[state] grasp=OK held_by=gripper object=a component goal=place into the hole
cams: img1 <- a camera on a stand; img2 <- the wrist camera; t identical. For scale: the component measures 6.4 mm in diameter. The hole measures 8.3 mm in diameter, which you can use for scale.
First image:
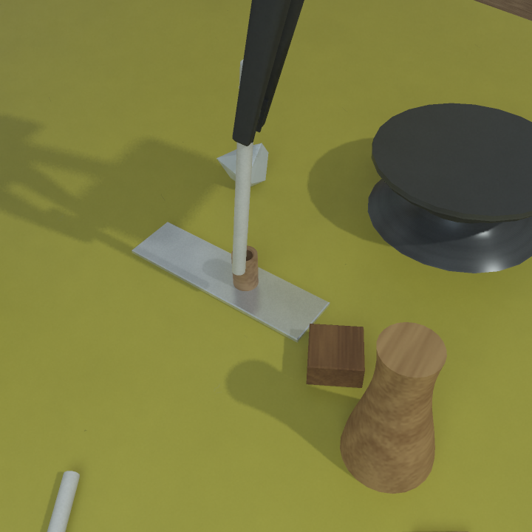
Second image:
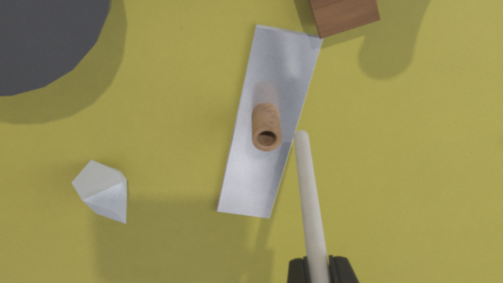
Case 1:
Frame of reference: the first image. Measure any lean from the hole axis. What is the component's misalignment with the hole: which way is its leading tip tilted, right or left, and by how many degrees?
Left, 4.6 degrees

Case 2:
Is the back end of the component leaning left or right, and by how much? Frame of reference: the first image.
Right, 4.6°

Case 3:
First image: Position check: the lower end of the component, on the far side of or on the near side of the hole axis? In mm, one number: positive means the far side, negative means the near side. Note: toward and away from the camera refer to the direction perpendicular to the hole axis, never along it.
-15

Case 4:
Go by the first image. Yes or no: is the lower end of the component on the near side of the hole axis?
yes

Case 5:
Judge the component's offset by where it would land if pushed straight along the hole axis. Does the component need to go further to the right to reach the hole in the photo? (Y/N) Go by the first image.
Y

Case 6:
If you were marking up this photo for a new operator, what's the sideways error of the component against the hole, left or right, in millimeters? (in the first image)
Left, 3 mm

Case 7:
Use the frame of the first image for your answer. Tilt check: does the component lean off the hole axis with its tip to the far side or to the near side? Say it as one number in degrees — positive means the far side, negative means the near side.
1.4

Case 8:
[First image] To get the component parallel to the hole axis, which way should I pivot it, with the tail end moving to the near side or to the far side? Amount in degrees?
far side, 1.4°
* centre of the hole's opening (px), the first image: [244, 254]
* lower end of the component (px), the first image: [238, 270]
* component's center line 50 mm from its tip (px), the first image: [242, 187]
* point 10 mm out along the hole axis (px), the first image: [243, 239]
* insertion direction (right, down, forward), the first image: [0.01, 0.71, 0.70]
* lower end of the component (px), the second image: [300, 136]
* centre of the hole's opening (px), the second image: [266, 139]
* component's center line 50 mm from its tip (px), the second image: [310, 211]
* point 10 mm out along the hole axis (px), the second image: [267, 153]
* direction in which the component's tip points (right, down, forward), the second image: [0.00, -0.52, 0.85]
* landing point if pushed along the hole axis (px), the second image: [300, 131]
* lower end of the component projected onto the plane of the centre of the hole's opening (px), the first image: [238, 275]

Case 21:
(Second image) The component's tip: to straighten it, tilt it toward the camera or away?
Toward, by 4.8°.

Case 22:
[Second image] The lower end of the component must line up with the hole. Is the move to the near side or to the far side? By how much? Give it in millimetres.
far side, 2 mm

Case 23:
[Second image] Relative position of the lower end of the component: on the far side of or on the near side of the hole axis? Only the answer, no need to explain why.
near side
